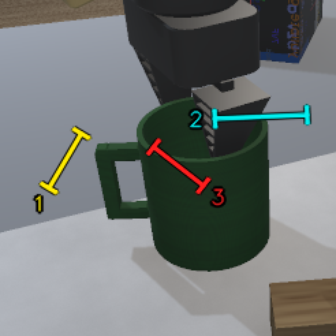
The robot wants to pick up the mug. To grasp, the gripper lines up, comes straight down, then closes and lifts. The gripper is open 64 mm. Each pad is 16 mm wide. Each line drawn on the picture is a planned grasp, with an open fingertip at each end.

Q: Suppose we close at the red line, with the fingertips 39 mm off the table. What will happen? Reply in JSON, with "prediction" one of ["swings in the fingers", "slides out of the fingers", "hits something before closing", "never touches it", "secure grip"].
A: {"prediction": "secure grip"}
